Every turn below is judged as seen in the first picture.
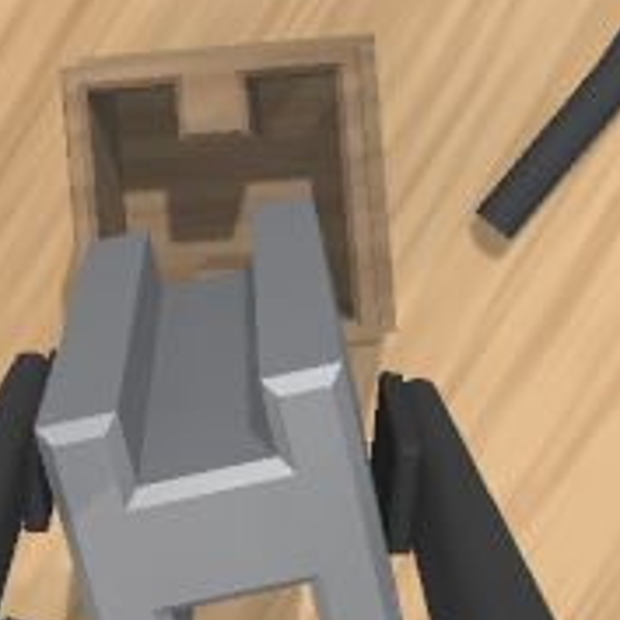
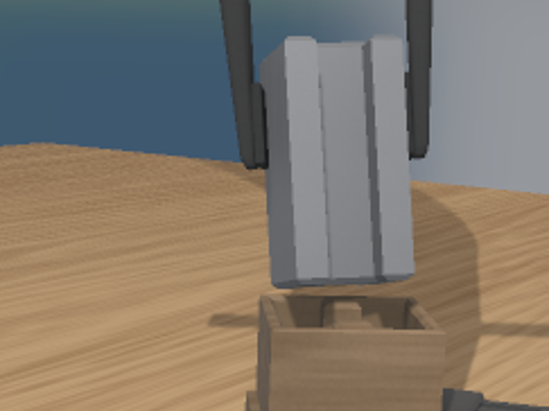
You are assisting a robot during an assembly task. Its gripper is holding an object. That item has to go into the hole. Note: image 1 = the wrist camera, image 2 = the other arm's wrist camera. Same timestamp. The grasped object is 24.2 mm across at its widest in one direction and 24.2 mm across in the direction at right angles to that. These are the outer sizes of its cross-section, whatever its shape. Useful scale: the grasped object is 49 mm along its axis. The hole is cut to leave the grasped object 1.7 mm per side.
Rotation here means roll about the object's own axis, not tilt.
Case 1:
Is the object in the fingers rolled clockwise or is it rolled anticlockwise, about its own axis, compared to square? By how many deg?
17 deg anticlockwise
